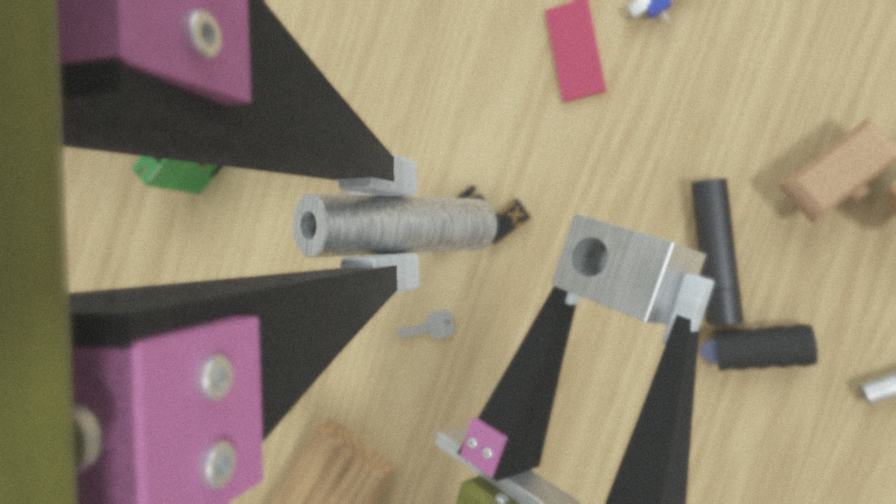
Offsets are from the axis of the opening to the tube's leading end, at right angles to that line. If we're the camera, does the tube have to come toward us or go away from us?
away from us

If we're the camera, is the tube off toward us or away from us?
toward us

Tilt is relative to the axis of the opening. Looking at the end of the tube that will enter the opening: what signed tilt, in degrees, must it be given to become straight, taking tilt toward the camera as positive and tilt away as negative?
-3°

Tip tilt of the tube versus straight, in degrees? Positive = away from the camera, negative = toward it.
-3°

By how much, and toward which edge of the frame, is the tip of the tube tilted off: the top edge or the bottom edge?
10° toward the top edge

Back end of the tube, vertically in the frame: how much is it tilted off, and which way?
10°, down

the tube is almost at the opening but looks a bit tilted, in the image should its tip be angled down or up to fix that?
its tip should be angled down.

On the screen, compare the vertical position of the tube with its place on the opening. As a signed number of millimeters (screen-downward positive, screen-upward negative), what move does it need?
+1 mm
